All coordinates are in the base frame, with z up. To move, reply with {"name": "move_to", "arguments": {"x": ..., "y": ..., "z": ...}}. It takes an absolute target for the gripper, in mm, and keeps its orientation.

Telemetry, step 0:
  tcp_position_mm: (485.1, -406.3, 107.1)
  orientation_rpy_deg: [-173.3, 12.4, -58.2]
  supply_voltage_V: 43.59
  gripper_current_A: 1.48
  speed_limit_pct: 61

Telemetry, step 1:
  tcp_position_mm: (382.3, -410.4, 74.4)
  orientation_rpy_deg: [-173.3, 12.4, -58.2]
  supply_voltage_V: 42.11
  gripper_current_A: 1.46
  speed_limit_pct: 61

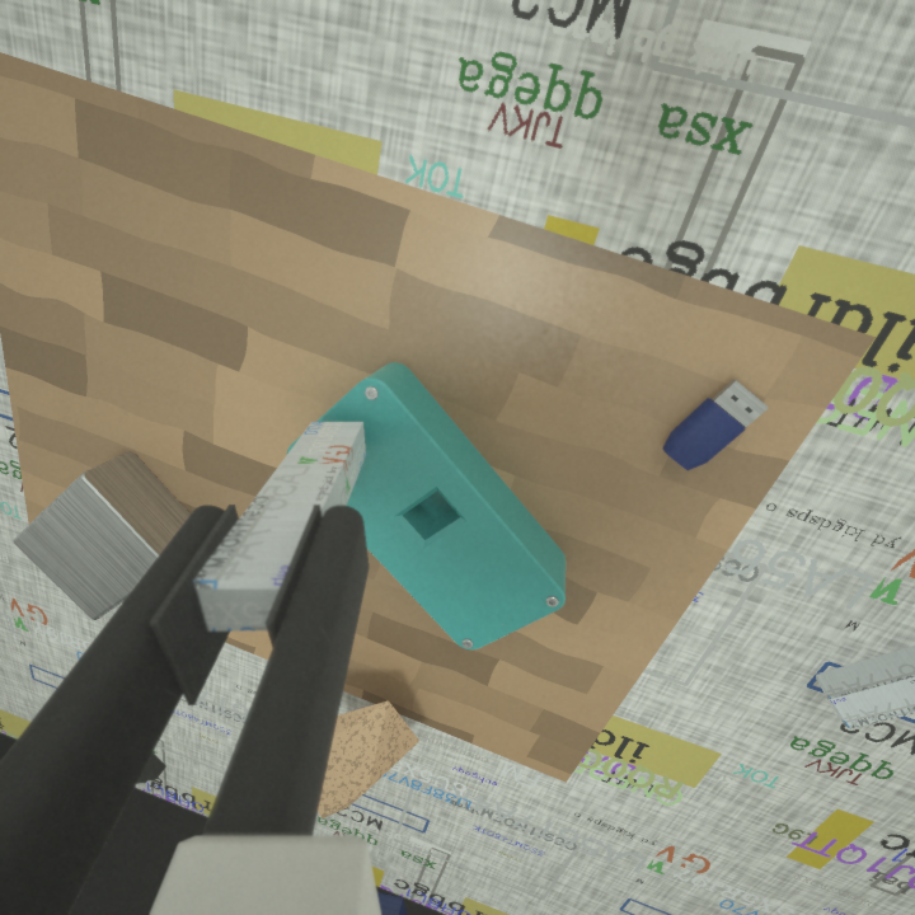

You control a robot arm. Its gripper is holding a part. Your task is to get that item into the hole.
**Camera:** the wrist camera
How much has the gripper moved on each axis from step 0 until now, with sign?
(-102.8, -4.1, -32.7)

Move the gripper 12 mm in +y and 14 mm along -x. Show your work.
Now at (382.3, -410.4, 74.4)
Move by (-14.0, 12.0, 0.0)
x: 382.3 - 14.0 = 368.3
y: -410.4 + 12.0 = -398.4
z: 74.4 + 0.0 = 74.4
So: {"name": "move_to", "arguments": {"x": 368.3, "y": -398.4, "z": 74.4}}

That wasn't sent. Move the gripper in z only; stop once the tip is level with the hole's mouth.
{"name": "move_to", "arguments": {"x": 382.3, "y": -410.4, "z": 70.0}}
